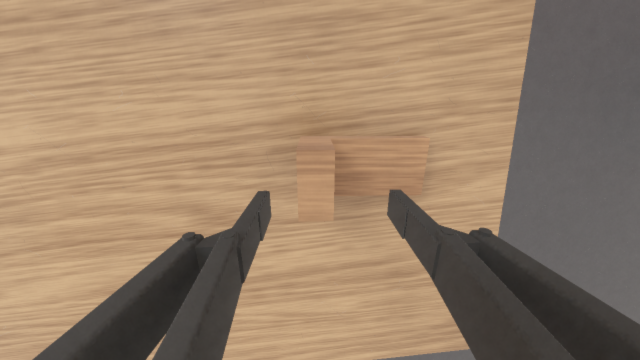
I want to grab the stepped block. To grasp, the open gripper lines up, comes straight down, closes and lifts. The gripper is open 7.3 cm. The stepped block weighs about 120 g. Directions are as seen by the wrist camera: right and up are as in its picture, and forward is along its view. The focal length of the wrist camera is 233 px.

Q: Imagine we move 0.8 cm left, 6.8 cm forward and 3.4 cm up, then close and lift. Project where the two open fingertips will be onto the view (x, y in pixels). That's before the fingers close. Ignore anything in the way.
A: [277, 159] and [357, 158]

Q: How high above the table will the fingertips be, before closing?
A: 3.0 cm

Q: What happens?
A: It's held firmly, and lifts cleanly.

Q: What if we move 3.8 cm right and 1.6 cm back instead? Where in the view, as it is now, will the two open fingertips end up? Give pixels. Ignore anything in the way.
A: [332, 206] and [463, 205]

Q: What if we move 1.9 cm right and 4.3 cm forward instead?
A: [305, 198] and [396, 197]

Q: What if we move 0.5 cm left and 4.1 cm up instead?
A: [262, 136] and [380, 136]

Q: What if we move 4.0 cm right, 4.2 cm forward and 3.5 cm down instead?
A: [332, 242] and [422, 241]
